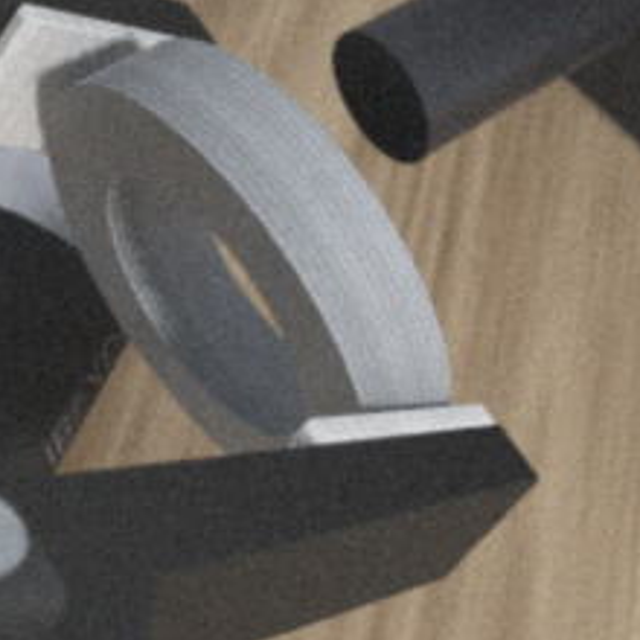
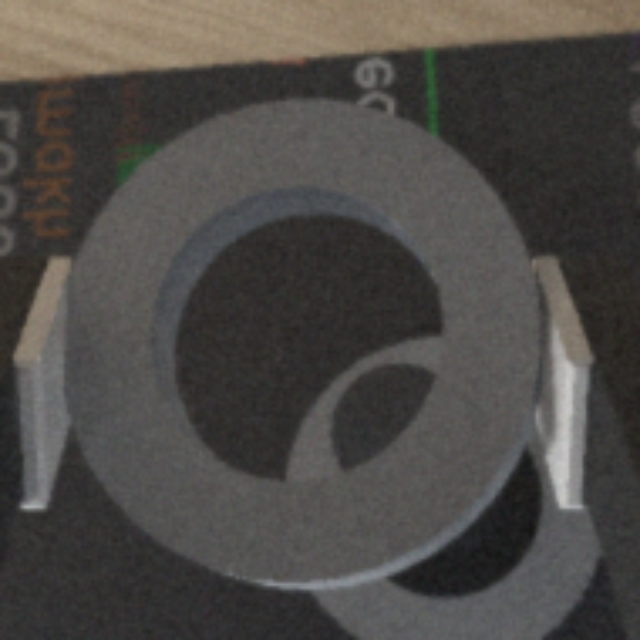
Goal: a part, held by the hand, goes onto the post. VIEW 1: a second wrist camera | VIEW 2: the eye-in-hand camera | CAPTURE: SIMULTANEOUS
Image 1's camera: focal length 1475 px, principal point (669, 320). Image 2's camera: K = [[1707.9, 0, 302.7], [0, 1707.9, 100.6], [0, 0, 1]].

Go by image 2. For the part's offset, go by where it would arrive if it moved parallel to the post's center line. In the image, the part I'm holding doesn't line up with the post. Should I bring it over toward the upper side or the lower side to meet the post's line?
lower
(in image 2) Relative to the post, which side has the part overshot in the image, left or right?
Left
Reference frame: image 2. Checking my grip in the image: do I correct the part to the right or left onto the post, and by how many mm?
Right, 5 mm
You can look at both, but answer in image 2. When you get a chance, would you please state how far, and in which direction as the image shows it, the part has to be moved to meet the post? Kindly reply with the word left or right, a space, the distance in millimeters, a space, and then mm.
right 5 mm
